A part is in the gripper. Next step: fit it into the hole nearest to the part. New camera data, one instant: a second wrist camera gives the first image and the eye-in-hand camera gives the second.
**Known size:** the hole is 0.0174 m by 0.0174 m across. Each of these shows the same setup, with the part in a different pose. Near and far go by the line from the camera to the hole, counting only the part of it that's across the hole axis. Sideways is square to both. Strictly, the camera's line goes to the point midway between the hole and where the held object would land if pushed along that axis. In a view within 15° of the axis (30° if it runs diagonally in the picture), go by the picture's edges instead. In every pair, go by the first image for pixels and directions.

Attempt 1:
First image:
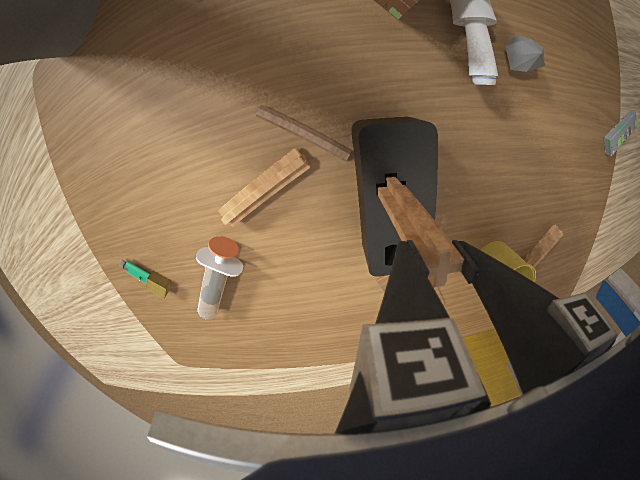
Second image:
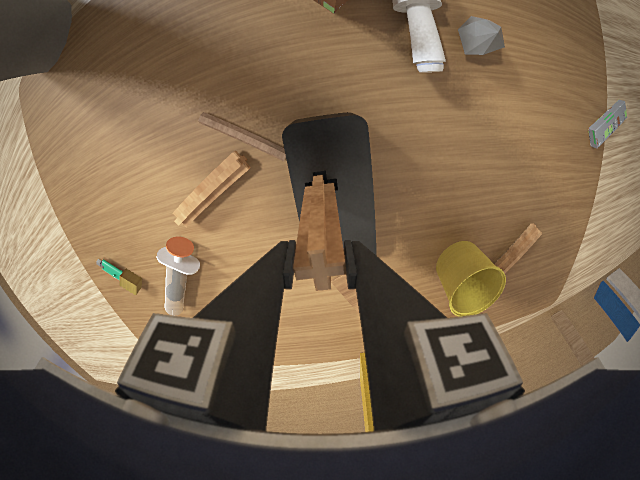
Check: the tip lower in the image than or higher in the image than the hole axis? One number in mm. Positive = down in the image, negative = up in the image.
0.3
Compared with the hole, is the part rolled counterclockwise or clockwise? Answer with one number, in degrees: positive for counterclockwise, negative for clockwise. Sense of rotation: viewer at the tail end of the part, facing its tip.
0
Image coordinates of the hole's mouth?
(391, 187)
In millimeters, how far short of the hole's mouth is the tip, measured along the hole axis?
2.7 mm

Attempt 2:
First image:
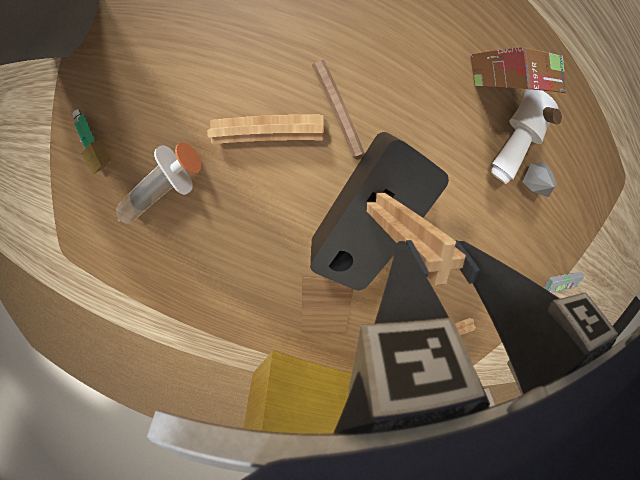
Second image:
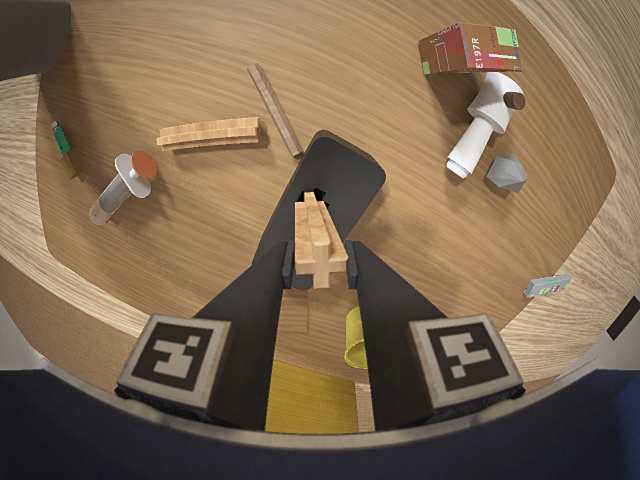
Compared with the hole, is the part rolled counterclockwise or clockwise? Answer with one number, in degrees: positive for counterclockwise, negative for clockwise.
29
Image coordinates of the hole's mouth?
(382, 203)
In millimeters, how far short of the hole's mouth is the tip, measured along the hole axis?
3.8 mm

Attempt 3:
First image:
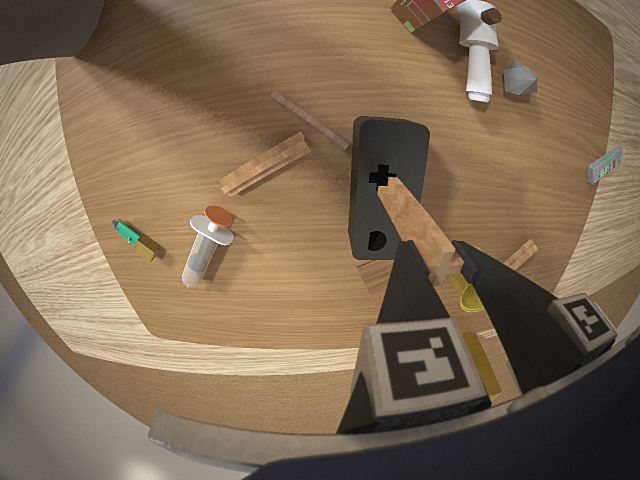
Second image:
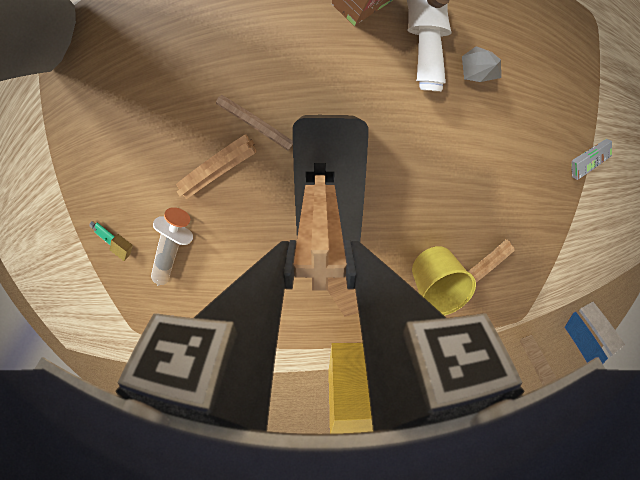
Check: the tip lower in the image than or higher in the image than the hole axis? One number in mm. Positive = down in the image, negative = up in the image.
0.0
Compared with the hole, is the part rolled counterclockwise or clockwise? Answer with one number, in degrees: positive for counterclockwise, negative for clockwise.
0
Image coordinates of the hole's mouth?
(382, 178)
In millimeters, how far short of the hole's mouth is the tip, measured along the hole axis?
21.3 mm

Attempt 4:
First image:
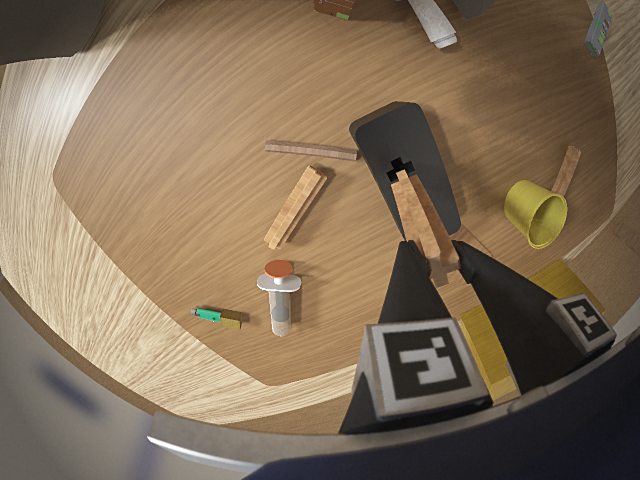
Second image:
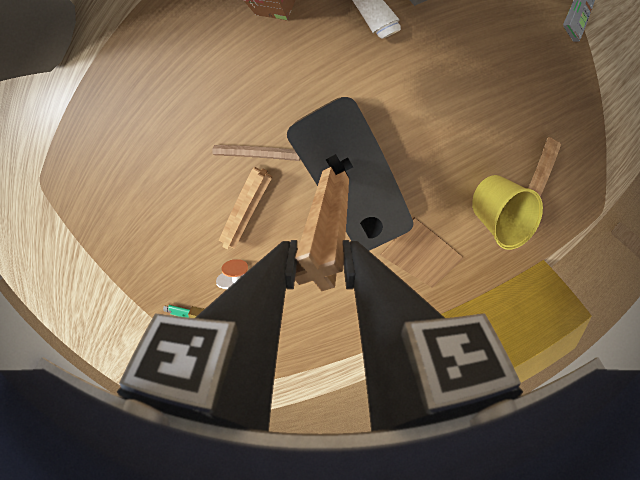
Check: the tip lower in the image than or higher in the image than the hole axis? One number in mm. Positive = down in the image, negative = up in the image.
1.0
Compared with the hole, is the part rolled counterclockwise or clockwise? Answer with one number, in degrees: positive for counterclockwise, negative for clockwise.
-1
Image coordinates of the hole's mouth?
(400, 171)
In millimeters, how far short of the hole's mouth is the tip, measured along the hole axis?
19.1 mm

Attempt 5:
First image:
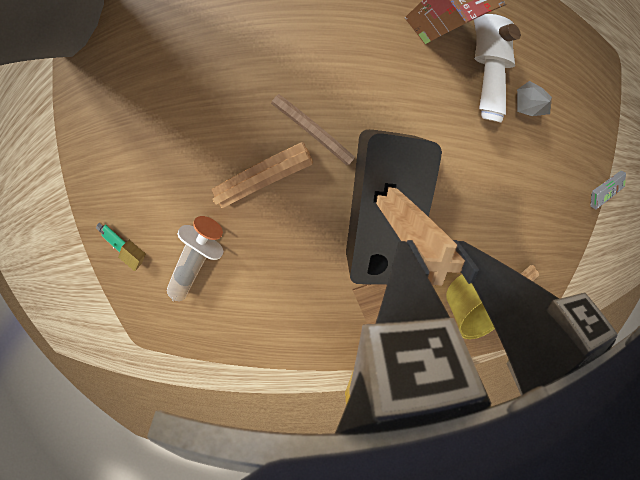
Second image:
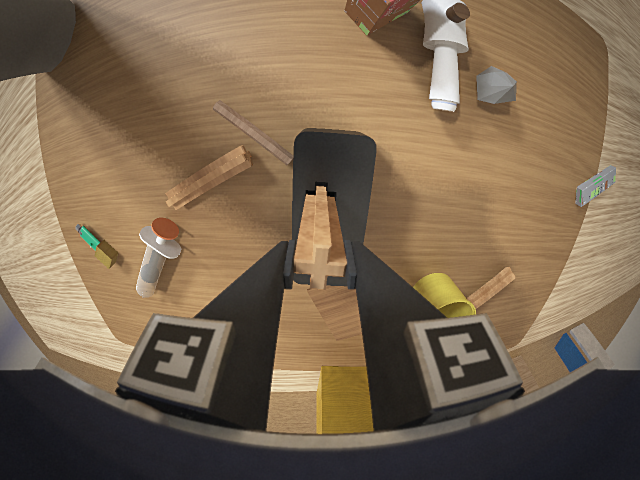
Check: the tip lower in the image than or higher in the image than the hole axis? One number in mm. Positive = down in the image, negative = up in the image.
-0.1
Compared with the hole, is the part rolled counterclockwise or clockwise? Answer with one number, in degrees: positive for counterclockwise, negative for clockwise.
-2
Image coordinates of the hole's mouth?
(388, 197)
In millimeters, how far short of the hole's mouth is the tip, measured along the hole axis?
5.1 mm

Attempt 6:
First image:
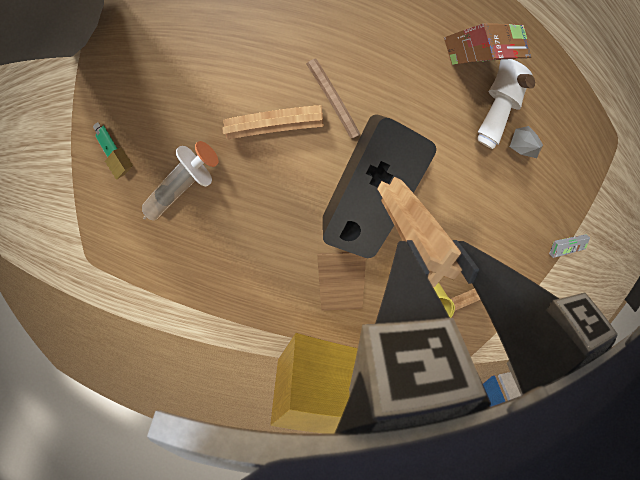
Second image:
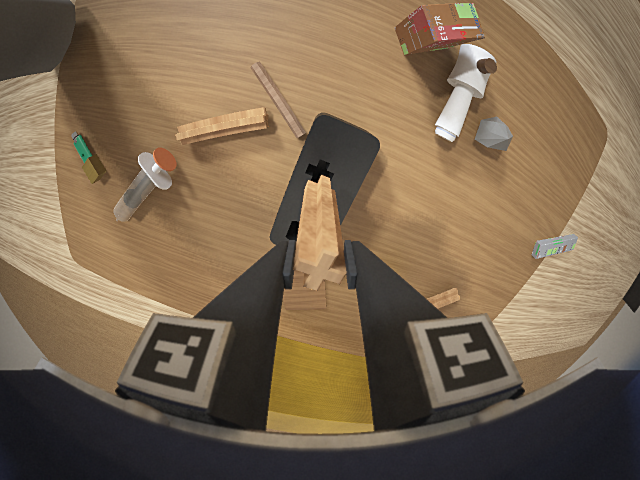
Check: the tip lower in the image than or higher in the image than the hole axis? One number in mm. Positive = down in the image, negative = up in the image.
0.0
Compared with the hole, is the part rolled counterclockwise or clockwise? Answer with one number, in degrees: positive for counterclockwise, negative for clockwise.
0
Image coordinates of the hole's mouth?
(379, 174)
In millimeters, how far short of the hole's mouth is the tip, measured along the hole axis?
29.0 mm
